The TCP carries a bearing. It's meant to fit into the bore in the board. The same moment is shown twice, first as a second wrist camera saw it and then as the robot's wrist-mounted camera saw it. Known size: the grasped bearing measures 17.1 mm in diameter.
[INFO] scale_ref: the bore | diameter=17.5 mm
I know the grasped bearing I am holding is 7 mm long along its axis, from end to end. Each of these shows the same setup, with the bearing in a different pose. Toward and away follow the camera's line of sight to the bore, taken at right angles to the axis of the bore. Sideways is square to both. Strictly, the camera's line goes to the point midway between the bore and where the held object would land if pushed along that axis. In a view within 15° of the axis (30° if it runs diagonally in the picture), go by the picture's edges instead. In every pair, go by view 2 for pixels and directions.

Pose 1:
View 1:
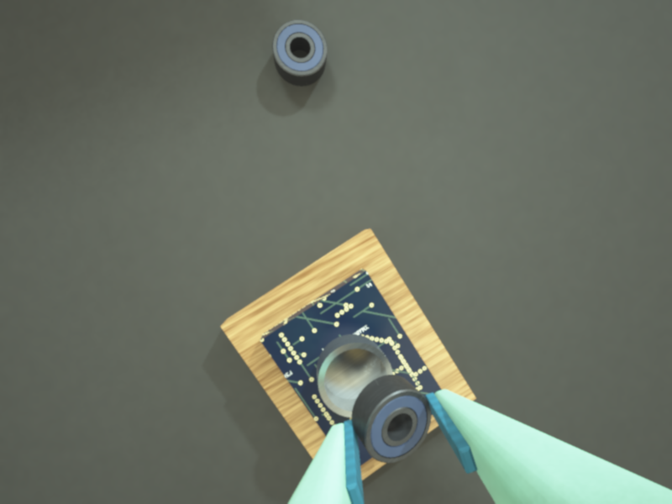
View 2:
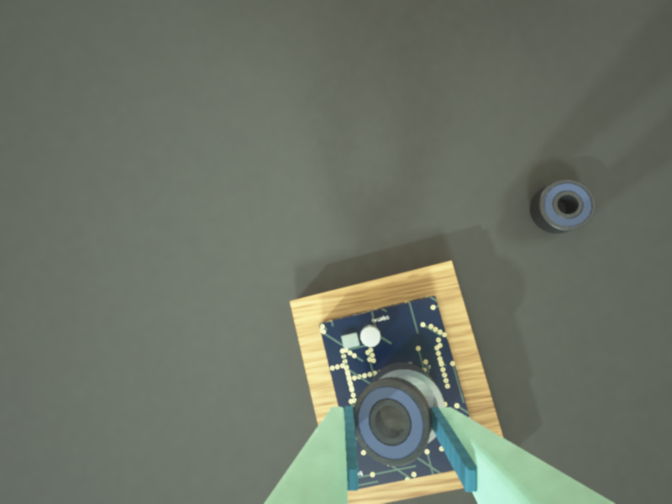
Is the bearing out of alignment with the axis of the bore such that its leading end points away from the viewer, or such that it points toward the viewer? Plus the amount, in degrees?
away, 12.9 degrees
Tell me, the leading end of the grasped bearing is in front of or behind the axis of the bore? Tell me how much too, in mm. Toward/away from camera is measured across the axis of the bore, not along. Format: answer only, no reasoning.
in front, 3.7 mm
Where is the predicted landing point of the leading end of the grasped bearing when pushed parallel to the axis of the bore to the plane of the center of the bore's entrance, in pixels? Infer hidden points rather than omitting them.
(391, 396)

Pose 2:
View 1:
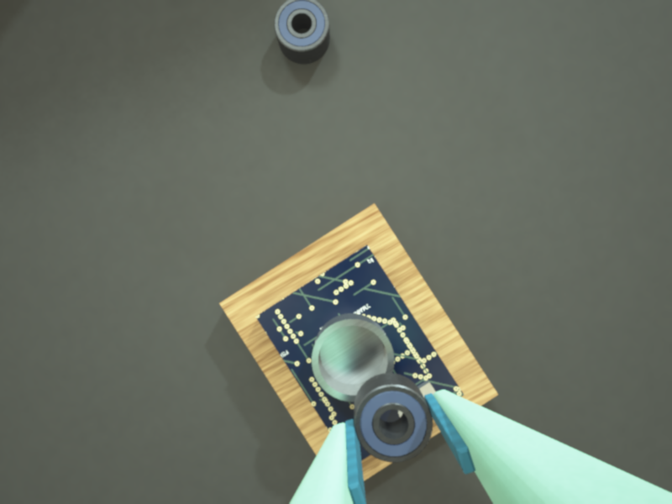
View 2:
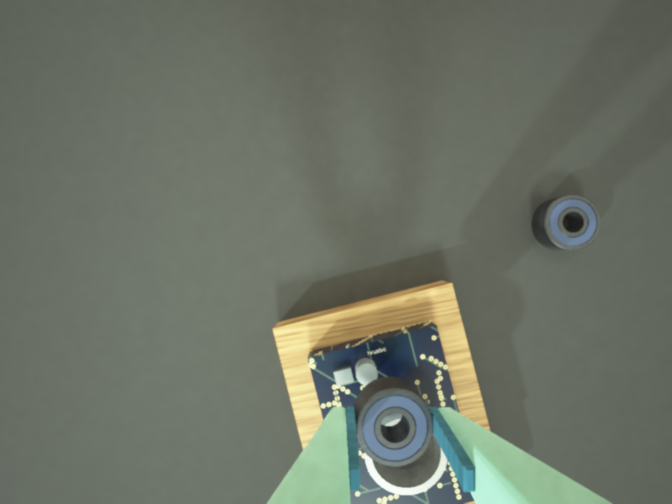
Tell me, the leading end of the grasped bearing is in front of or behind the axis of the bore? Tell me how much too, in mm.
in front, 13.2 mm
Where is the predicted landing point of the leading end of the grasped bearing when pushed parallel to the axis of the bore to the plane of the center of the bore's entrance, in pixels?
(386, 404)

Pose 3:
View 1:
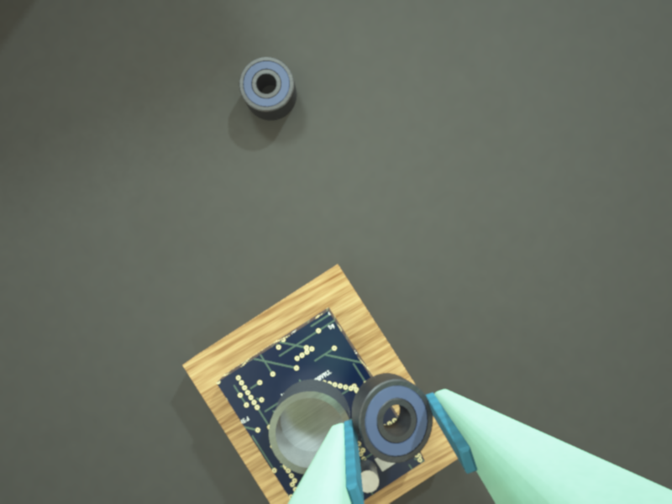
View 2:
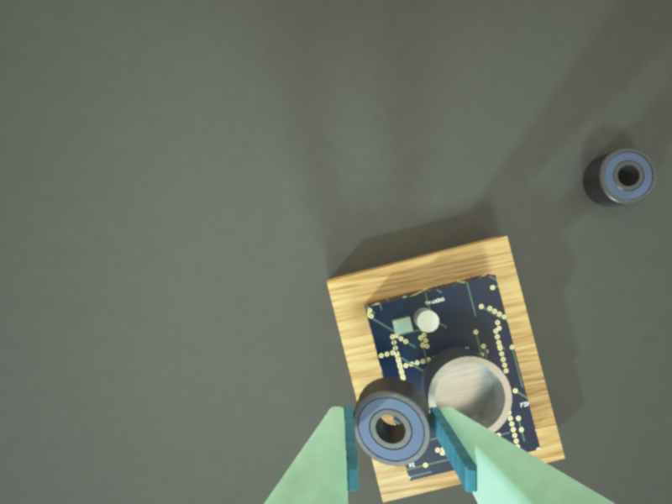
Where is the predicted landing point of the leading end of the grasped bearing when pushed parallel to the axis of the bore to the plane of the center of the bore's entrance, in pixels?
(389, 403)

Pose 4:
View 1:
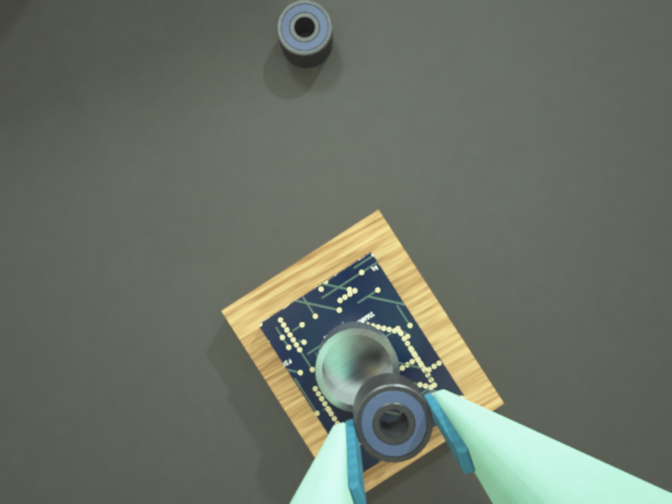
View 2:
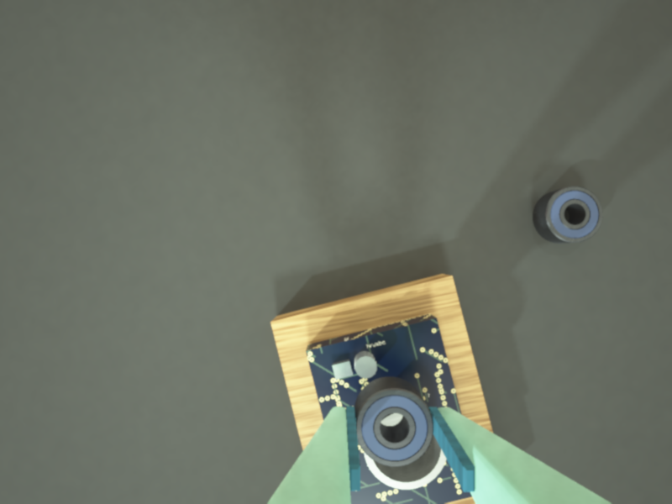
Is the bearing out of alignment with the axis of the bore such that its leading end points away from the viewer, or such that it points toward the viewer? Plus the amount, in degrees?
0.0 degrees
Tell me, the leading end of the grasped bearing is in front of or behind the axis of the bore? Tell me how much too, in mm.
in front, 10.9 mm
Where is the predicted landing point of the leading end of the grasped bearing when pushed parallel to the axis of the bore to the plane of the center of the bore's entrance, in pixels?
(387, 406)

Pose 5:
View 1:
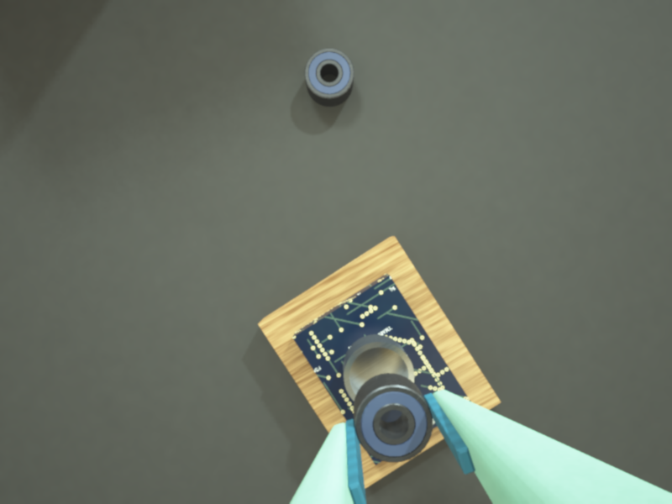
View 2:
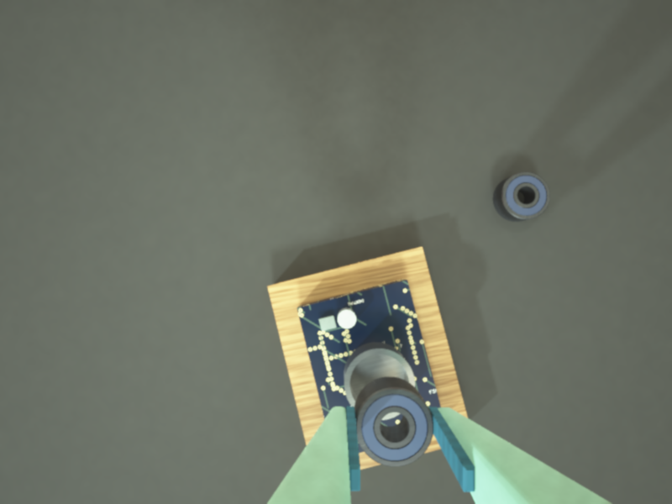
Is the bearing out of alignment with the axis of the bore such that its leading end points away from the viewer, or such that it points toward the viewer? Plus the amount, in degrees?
toward, 0.3 degrees
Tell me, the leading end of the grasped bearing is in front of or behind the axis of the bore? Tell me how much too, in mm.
0.0 mm
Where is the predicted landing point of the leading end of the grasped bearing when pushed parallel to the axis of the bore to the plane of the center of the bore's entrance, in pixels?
(379, 383)
